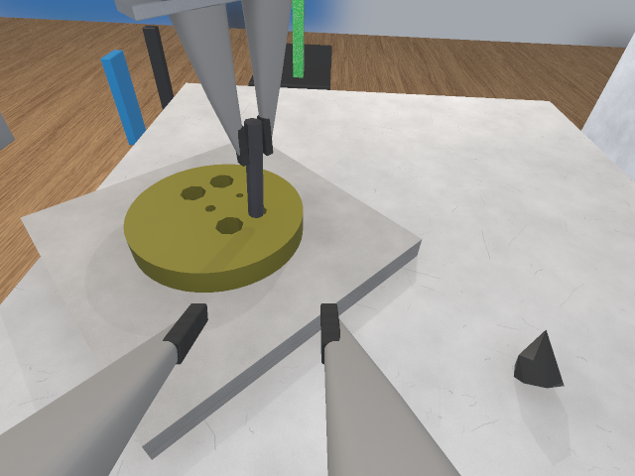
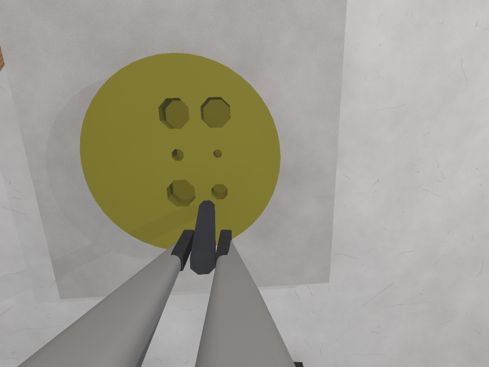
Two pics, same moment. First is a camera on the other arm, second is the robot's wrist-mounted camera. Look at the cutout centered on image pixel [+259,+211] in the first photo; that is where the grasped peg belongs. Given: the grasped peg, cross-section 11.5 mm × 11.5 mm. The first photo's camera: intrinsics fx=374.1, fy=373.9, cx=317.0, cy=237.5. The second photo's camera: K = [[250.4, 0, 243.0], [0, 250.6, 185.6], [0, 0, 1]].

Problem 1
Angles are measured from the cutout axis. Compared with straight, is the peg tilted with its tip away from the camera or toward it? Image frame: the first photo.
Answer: It's tilted with its tip toward the camera.
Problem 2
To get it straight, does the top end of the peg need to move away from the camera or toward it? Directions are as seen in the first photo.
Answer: Toward
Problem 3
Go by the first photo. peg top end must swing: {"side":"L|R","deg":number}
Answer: {"side":"L","deg":3}
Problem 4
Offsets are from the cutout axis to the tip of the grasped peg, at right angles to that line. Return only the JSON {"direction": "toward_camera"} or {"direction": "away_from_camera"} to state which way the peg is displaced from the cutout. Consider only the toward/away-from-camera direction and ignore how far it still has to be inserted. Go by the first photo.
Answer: {"direction": "toward_camera"}
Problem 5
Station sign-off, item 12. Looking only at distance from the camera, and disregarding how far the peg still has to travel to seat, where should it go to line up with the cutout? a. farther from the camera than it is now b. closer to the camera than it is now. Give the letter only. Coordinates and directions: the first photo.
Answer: a
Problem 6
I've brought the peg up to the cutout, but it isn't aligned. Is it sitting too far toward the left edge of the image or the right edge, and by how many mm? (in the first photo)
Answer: The left edge, 2.7 mm
